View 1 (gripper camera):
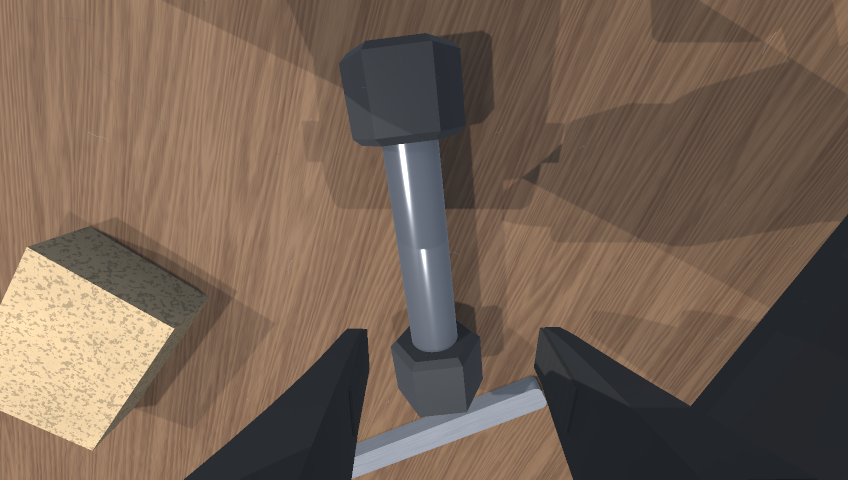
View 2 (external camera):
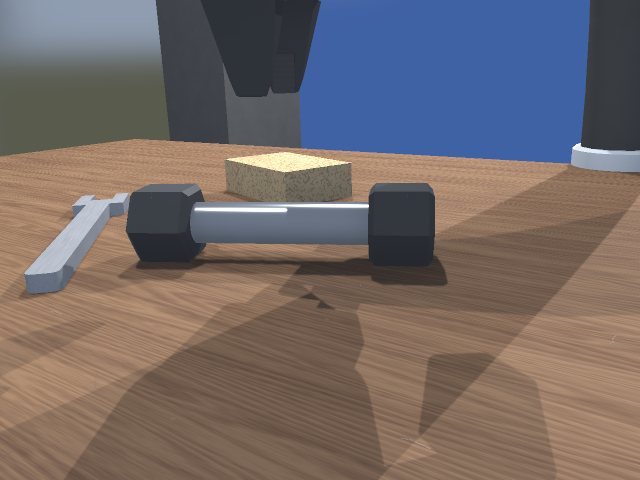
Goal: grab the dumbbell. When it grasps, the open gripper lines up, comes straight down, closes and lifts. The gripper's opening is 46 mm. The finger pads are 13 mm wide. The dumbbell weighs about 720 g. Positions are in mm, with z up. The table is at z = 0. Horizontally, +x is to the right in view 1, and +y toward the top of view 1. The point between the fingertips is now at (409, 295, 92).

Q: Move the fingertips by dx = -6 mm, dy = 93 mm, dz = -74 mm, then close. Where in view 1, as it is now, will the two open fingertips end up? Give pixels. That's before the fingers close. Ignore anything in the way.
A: (364, 23) and (483, 24)

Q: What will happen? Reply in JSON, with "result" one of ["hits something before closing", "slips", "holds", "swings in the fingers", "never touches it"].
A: {"result": "hits something before closing"}

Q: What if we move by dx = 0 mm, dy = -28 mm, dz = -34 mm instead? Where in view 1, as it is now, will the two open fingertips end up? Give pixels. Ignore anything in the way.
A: (384, 351) and (499, 350)

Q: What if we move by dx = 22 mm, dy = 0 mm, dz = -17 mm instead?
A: (443, 312) and (584, 312)

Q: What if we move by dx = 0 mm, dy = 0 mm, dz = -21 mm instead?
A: (376, 308) and (515, 307)

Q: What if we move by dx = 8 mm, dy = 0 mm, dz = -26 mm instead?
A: (401, 299) and (533, 298)

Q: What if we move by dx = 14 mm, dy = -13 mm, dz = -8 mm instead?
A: (420, 367) and (567, 365)

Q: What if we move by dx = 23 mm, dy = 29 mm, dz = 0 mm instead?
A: (456, 249) and (642, 248)

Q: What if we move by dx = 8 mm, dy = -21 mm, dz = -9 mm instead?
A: (400, 384) and (543, 382)

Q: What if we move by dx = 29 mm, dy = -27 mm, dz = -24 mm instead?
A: (458, 364) and (581, 363)
